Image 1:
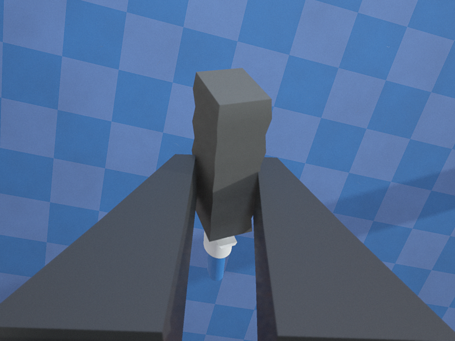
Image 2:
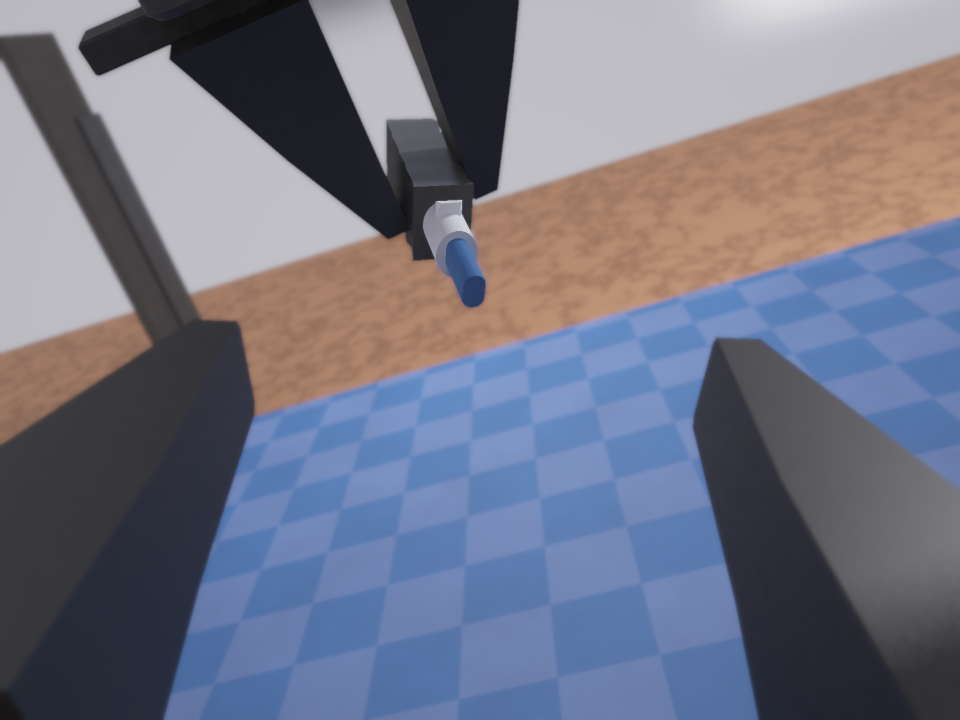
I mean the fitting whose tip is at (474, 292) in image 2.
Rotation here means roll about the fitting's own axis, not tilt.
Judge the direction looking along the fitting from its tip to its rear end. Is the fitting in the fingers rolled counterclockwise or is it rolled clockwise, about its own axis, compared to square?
Clockwise

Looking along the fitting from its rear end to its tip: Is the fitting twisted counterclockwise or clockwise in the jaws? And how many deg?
22 degrees counterclockwise

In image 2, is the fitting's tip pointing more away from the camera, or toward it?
Toward

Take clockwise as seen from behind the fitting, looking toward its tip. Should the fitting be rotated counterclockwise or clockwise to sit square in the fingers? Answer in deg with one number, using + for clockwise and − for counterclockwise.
22
